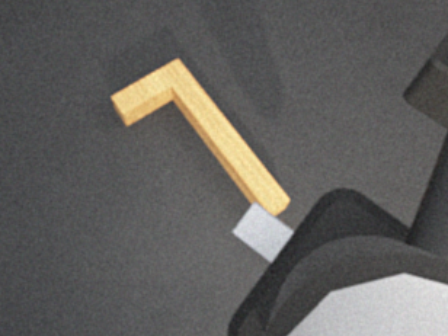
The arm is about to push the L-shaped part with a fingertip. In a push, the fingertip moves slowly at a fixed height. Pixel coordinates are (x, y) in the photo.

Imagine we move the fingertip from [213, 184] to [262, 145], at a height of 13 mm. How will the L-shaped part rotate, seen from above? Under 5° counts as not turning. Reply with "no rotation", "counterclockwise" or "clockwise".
counterclockwise
